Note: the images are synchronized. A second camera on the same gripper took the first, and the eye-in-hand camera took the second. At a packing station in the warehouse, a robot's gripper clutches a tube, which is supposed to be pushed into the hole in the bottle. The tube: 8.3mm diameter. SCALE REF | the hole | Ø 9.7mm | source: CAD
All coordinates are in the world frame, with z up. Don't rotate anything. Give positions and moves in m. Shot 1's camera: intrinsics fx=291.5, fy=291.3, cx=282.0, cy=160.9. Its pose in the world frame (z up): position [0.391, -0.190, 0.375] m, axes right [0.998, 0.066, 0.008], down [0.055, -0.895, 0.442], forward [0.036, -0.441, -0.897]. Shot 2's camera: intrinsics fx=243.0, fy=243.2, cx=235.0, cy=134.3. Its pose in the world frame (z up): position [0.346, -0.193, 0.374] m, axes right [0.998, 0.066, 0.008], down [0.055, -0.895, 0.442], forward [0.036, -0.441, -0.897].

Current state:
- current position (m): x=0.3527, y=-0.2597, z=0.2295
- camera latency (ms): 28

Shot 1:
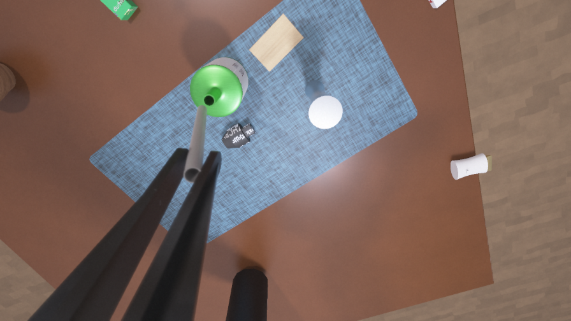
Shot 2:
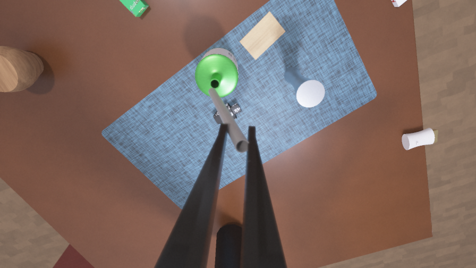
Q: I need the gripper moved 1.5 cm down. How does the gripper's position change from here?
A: x=0.0000, y=0.0000, z=-0.0150

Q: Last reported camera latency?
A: 28 ms

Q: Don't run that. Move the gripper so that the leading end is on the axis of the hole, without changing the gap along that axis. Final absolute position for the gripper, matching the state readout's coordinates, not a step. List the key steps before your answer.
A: Now at x=0.3527, y=-0.2597, z=0.2295
Move by x=0.0010, y=0.0023, z=0.0000
x: 0.3527 + 0.0010 = 0.3537
y: -0.2597 + 0.0023 = -0.2574
z: 0.2295 + 0.0000 = 0.2295
Final answer: x=0.3537, y=-0.2574, z=0.2295
